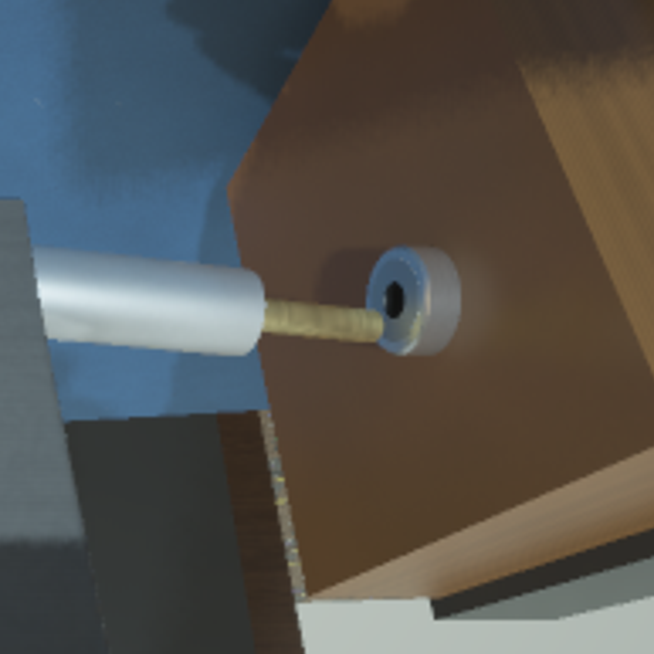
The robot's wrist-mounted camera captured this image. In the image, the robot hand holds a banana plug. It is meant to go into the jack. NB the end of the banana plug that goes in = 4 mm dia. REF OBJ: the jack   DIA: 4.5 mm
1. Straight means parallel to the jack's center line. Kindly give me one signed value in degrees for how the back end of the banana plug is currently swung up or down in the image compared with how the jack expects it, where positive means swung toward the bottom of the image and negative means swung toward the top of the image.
-4°
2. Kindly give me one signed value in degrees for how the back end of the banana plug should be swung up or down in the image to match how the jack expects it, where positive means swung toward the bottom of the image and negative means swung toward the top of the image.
+4°
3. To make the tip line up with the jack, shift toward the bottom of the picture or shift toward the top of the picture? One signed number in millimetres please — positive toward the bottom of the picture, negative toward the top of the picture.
-3.3
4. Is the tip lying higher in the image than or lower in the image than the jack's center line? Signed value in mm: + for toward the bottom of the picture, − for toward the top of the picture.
3.3
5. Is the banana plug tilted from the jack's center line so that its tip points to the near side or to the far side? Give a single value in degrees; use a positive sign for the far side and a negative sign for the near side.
8
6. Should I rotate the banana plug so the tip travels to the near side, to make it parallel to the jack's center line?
Yes
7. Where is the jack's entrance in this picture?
(394, 300)
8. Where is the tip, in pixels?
(376, 327)
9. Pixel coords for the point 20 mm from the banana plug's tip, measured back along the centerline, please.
(225, 311)
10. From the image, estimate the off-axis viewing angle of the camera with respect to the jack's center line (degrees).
59
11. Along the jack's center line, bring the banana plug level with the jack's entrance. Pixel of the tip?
(387, 327)
